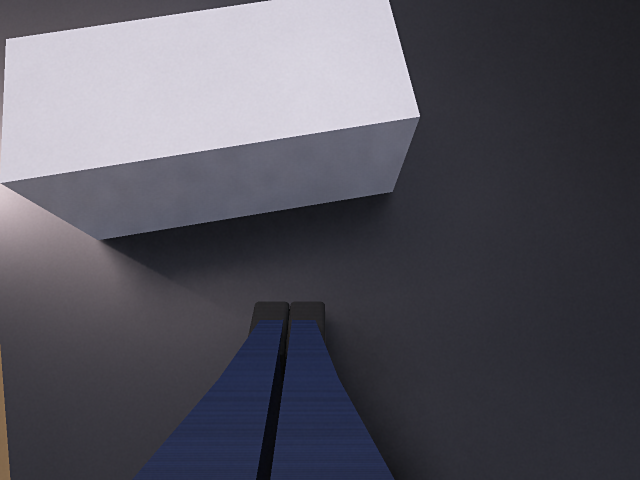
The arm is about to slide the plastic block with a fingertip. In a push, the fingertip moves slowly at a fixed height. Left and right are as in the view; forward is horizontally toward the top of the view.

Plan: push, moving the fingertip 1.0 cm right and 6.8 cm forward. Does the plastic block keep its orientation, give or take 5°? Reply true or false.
false

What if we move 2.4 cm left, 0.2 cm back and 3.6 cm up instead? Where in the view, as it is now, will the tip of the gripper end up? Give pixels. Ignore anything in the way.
(162, 304)
